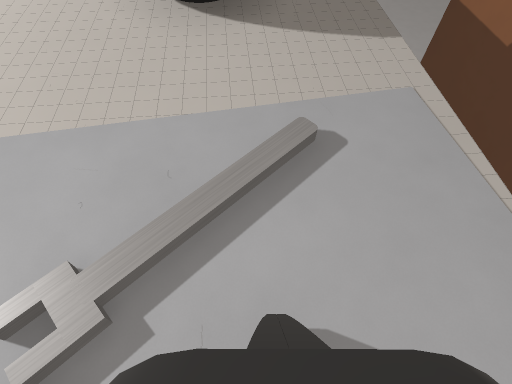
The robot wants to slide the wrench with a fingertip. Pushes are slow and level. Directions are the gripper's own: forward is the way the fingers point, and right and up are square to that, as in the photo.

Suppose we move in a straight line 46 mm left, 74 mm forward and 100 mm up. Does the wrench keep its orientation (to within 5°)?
No.

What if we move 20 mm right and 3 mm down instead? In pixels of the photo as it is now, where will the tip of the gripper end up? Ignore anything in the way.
(321, 331)

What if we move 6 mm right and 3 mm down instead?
(290, 331)

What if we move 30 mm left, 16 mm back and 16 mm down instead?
(200, 383)

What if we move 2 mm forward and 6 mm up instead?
(275, 309)
